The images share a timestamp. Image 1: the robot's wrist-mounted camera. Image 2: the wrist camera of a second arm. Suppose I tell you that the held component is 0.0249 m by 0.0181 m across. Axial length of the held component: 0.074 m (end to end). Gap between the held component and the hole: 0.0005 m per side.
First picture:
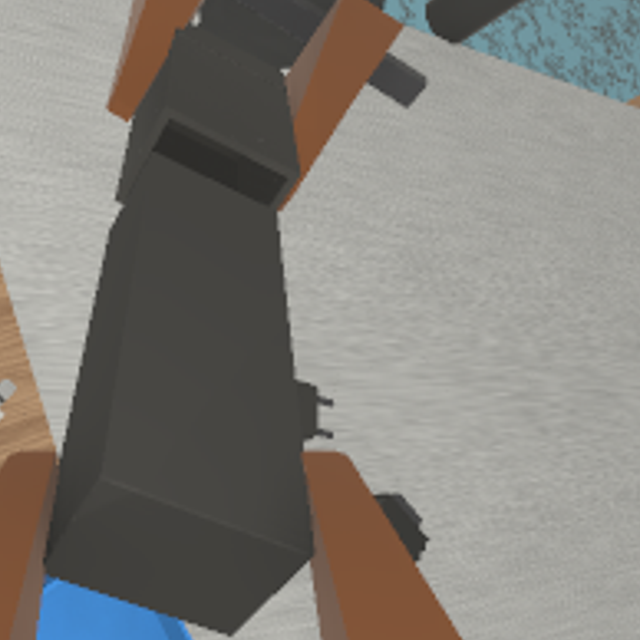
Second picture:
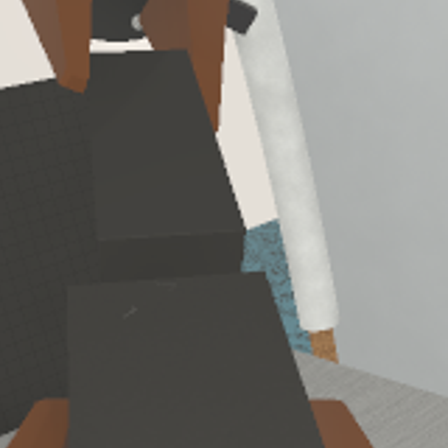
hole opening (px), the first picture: [206, 188]
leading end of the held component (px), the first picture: [192, 220]
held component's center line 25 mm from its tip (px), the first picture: [187, 301]
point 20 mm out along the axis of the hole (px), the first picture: [204, 242]
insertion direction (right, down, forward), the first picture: [0.05, -0.60, 0.80]
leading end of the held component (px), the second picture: [172, 275]
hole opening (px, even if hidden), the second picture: [167, 331]
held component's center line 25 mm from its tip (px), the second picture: [157, 193]
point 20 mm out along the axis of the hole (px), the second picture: [154, 251]
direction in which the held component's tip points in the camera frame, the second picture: [0.14, 0.65, -0.74]
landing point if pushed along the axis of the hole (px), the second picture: [182, 332]
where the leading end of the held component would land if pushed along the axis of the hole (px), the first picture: [194, 184]

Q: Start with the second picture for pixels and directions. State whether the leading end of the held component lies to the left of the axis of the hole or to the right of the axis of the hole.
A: right

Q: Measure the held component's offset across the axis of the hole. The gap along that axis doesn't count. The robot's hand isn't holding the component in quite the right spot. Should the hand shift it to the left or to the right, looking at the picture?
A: It should shift it to the left.

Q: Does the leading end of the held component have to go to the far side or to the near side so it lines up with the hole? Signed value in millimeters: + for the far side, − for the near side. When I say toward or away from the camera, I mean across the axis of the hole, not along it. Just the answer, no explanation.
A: -0.8

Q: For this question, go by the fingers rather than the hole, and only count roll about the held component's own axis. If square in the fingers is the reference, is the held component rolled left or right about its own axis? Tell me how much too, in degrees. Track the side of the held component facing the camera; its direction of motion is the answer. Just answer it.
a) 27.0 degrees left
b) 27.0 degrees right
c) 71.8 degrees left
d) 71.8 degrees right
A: a

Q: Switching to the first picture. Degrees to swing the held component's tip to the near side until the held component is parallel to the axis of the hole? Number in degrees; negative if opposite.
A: 0.0
